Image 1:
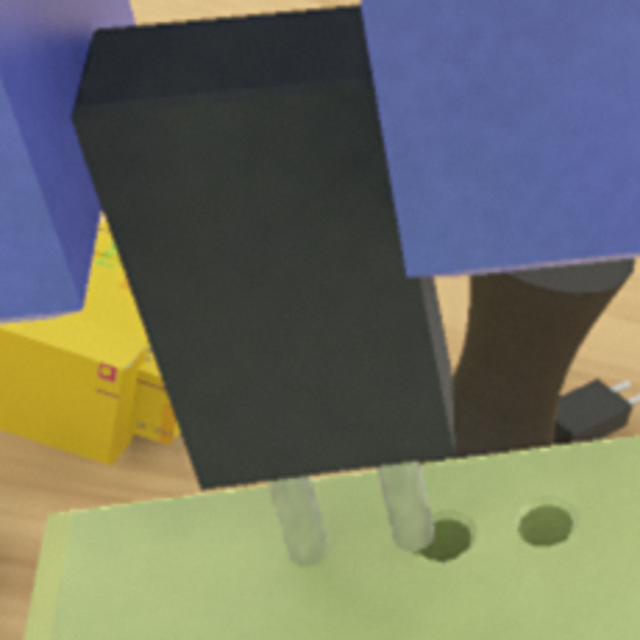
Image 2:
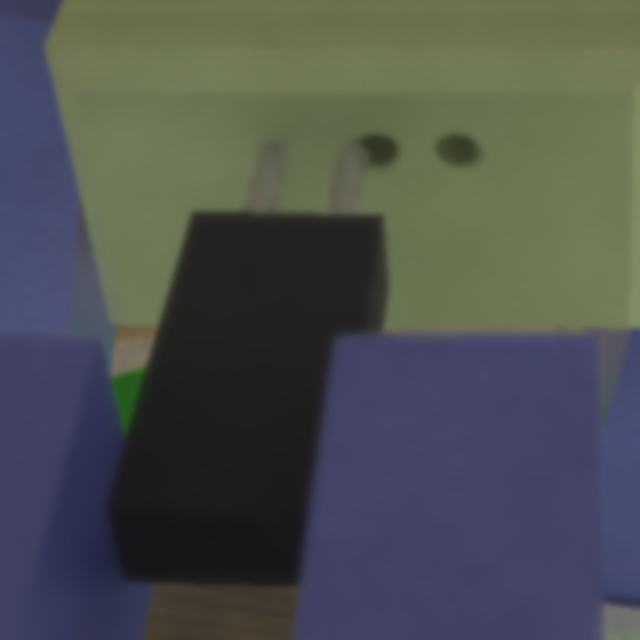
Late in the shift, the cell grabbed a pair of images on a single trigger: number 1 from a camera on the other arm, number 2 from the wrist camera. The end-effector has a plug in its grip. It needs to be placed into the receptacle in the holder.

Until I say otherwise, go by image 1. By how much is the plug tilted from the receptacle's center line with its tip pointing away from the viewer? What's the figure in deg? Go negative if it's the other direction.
-1
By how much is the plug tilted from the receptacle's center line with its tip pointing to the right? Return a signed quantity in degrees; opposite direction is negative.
+1
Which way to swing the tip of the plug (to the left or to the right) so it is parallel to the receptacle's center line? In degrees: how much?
1° left
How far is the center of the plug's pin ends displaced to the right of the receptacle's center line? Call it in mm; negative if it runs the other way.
-6
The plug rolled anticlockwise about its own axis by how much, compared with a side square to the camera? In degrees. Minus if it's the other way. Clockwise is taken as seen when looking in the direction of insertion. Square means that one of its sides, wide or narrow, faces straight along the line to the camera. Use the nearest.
-11
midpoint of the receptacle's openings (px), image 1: x=494, y=529
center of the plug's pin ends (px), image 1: x=362, y=543
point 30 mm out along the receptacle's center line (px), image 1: x=411, y=14
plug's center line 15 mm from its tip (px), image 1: x=302, y=317
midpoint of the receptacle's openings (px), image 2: x=416, y=153
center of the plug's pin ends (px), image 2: x=313, y=154
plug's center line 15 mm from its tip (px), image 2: x=272, y=338
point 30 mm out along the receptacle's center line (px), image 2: x=362, y=582
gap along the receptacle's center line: 0 mm
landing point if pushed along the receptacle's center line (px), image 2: x=313, y=151
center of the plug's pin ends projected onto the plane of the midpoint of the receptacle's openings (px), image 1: x=362, y=545
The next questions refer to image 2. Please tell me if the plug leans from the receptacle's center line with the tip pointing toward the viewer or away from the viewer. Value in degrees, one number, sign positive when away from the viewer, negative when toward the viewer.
+1
